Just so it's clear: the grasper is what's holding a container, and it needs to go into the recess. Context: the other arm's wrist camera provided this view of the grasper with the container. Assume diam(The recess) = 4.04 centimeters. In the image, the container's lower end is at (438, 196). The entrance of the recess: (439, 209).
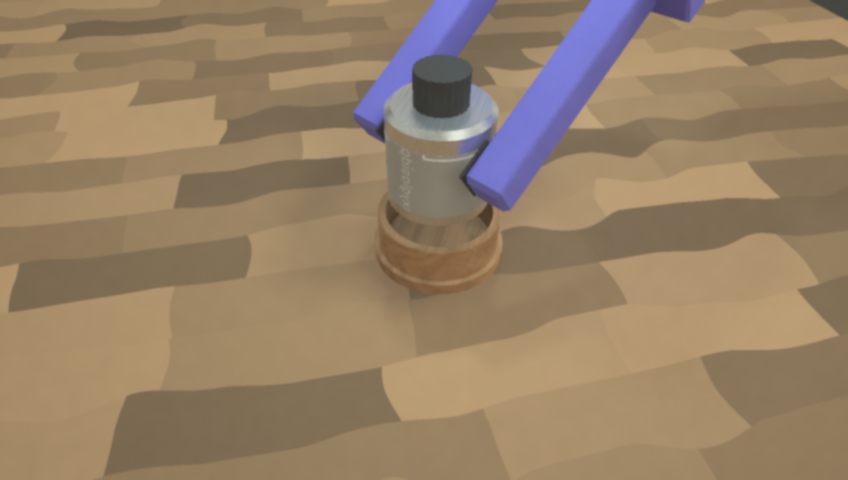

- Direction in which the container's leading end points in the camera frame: [-0.01, 0.72, 0.69]
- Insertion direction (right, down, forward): [-0.01, 0.73, 0.69]
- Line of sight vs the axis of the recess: 50 degrees
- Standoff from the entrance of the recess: 6.5 mm
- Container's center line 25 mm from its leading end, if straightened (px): (440, 138)
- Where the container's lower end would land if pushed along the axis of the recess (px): (437, 209)
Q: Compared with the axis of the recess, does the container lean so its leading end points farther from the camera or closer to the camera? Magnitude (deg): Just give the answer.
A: 1 degree farther
